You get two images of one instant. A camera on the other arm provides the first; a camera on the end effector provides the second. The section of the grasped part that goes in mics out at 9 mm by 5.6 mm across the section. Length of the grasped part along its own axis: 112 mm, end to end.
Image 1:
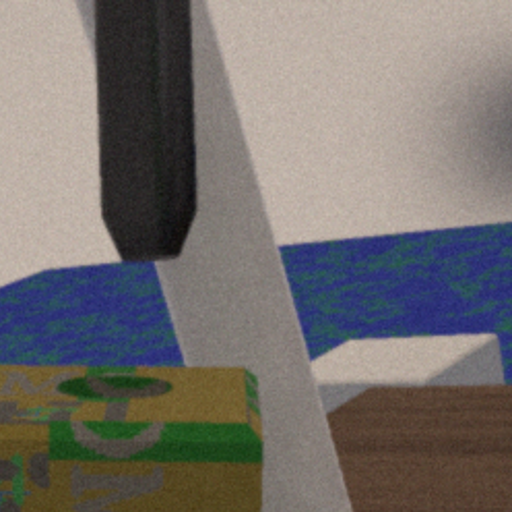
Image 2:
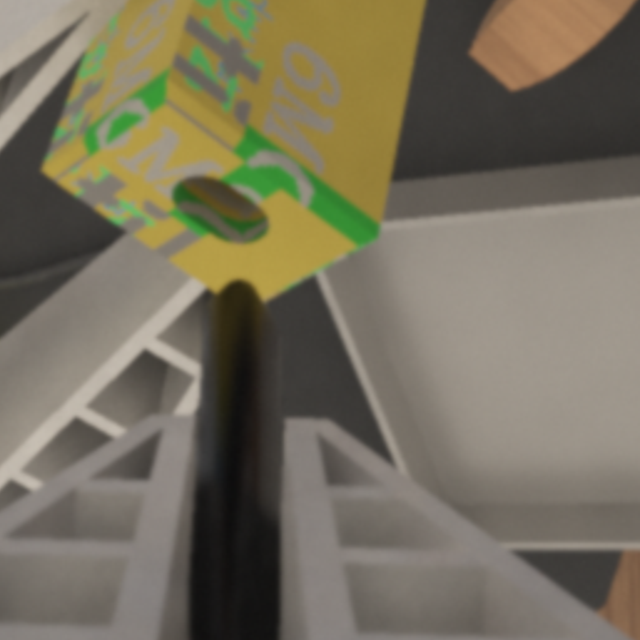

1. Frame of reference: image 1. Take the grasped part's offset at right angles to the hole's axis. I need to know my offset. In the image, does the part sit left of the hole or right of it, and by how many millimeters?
Right of it, 3.2 mm
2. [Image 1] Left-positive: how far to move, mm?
3.2 mm
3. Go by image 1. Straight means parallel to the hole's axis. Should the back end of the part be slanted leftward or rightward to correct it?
It should be slanted rightward.
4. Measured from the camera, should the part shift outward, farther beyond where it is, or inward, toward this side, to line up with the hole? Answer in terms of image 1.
Inward
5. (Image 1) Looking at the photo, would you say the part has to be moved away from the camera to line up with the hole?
No
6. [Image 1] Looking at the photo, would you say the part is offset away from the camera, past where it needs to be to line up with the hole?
Yes
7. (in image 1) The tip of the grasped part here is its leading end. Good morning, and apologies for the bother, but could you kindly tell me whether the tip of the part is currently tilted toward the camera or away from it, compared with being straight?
Toward
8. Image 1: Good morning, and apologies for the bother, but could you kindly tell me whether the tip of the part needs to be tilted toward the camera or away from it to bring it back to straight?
Away
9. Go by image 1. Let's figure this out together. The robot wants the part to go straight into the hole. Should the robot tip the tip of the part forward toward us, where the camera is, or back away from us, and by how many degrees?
Back away from us, 18.7 degrees.
